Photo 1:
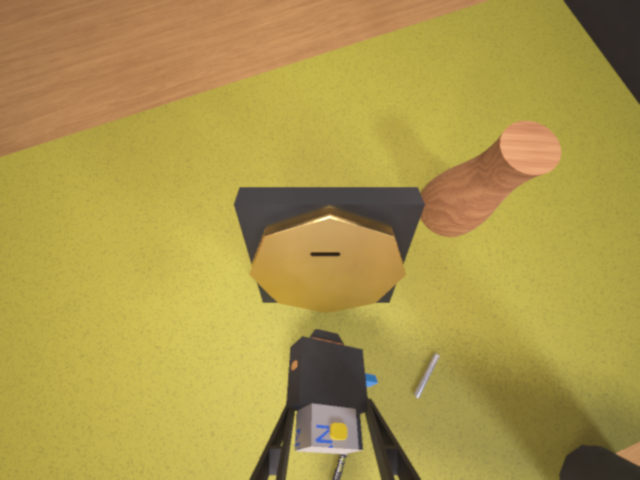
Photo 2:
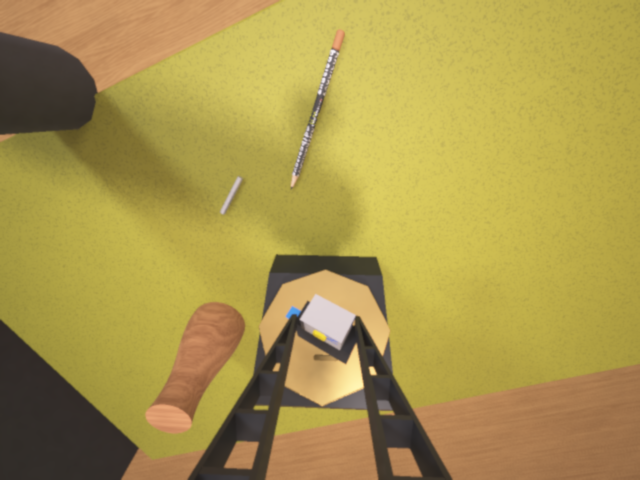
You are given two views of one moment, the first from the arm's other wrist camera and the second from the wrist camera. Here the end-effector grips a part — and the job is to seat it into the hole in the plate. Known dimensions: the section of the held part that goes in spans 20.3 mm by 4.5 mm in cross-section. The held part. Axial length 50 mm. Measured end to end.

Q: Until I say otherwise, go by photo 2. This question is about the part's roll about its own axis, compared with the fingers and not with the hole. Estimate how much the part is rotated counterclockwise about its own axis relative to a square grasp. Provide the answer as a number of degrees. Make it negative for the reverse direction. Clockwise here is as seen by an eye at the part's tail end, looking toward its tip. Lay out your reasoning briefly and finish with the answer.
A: Across its tip, its midline runs from (317, 337) to (336, 348)
Square in the fingers, that would run from (315, 342) to (337, 343)
So it's rolled about 28° clockwise
Final answer: -28
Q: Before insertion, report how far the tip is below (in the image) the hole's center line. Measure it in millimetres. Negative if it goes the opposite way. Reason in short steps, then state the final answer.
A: Tip at (326, 342), hole at (325, 357)
Gap along the axis ≈ 55.4 mm
Pushed straight in, it lands at (326, 360)
Its miss has a component of 2.4 px down in the image
Scale that way ≈ 1.31 px/mm
Offset = 2.4 / 1.31 = 1.8 mm
Final answer: 1.8
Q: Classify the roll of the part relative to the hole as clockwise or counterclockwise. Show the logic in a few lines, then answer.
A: Across its tip, its midline runs from (317, 337) to (336, 348)
Matched to the hole, that would run from (315, 342) to (337, 343)
So it's rolled about 28° clockwise
Final answer: Clockwise
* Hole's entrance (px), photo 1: (325, 254)
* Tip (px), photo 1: (326, 332)
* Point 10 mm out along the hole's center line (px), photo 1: (325, 266)
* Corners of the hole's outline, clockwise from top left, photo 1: (310, 251), (340, 251), (340, 256), (310, 256)
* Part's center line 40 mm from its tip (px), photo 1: (328, 422)
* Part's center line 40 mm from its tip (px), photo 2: (327, 323)
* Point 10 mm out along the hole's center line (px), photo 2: (325, 355)
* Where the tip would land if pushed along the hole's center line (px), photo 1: (325, 252)
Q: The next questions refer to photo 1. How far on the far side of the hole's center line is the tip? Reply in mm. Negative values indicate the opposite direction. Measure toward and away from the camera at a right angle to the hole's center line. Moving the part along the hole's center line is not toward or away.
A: -1.9
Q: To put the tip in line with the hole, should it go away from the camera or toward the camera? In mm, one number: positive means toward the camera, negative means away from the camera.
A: -1.9
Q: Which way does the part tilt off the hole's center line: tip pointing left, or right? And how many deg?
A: 0°
